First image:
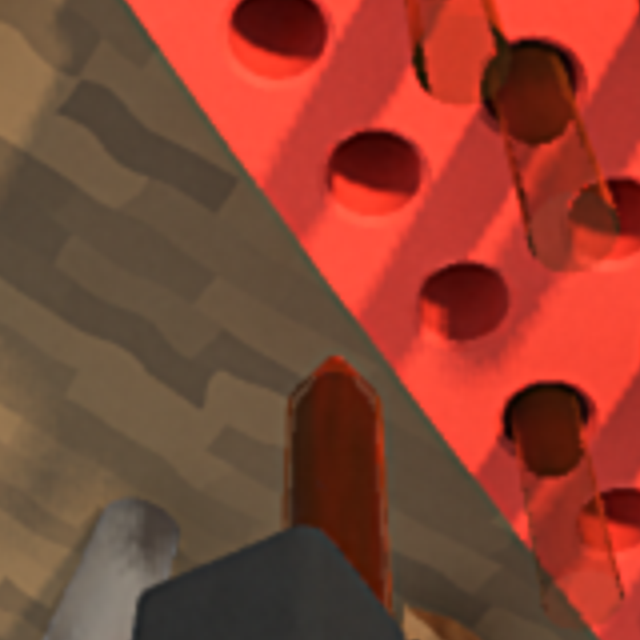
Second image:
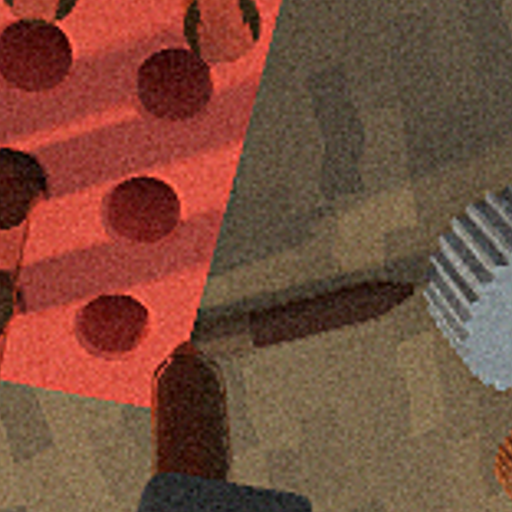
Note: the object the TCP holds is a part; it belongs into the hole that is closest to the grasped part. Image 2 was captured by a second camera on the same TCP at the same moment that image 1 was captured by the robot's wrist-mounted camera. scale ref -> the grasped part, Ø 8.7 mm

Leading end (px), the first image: (334, 365)
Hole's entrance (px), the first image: (374, 177)
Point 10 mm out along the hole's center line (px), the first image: (376, 218)
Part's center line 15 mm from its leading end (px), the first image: (334, 458)
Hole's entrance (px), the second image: (143, 212)
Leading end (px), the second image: (186, 348)
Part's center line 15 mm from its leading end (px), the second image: (189, 419)
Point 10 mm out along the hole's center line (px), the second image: (143, 244)
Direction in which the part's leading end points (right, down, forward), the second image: [0.00, -0.26, 0.97]
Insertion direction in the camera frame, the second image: [0.00, -0.26, 0.97]
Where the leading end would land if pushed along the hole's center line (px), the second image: (178, 220)
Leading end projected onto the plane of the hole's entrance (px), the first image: (333, 198)
